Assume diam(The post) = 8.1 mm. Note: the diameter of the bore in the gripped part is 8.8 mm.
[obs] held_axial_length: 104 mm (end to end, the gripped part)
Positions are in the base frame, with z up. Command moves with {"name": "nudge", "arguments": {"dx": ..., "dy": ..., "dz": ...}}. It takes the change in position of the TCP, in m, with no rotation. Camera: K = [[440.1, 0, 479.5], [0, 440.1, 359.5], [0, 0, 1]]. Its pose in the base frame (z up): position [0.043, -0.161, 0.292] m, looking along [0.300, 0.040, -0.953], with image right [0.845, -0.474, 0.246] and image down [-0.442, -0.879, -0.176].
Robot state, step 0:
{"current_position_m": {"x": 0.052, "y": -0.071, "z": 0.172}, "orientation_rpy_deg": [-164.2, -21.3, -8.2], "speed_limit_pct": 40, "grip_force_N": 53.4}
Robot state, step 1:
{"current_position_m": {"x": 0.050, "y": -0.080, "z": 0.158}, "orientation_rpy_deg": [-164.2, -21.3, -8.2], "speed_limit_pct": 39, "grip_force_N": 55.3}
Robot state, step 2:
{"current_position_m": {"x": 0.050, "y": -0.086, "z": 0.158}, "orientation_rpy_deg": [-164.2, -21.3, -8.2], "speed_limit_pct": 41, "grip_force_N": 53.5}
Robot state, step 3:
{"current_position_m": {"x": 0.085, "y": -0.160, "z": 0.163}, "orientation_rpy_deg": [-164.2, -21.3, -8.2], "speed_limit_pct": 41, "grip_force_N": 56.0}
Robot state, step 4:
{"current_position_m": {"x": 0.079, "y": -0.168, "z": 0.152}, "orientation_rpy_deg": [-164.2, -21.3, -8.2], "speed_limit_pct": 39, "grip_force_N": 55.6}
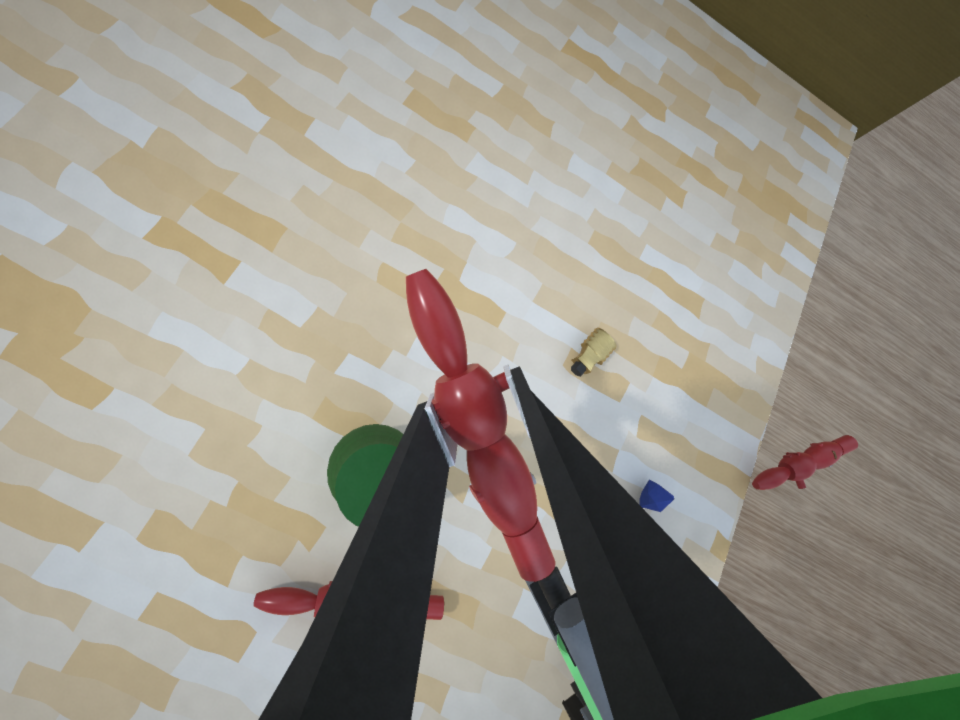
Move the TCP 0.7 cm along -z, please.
{"name": "nudge", "arguments": {"dx": 0.000, "dy": 0.000, "dz": -0.007}}
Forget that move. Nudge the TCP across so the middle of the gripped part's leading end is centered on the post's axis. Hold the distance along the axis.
{"name": "nudge", "arguments": {"dx": 0.004, "dy": 0.002, "dz": -0.008}}
